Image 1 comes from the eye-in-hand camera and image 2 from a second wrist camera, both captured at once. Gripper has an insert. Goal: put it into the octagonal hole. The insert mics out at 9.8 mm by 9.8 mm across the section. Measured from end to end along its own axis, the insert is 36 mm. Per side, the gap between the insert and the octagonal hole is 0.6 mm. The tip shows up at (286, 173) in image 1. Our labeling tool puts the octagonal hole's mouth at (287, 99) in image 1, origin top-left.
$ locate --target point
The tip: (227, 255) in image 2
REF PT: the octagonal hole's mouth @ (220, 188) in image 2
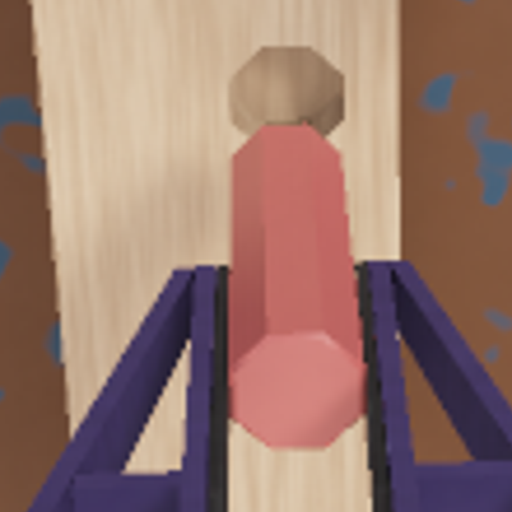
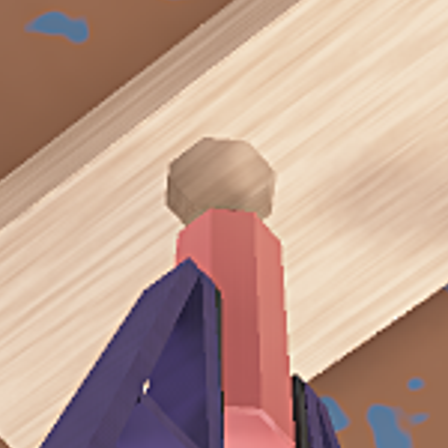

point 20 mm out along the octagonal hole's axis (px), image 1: (291, 193)
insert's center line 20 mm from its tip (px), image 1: (291, 283)
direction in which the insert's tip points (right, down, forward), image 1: [-0.02, -0.42, 0.91]
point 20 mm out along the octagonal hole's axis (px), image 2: (221, 278)
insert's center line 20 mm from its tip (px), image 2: (228, 359)
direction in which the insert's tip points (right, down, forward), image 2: [0.00, -0.42, 0.91]
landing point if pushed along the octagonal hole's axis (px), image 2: (226, 189)
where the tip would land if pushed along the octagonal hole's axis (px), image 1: (283, 103)
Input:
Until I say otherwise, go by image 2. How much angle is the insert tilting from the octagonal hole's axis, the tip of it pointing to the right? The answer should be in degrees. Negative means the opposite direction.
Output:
+0.2
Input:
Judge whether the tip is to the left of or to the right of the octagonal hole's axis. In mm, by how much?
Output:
0.5 mm right
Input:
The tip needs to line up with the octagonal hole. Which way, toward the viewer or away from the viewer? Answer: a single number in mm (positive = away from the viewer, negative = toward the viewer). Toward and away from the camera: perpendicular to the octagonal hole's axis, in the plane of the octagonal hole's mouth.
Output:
0.0
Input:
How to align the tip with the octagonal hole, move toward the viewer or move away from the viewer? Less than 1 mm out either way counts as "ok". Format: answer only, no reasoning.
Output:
ok
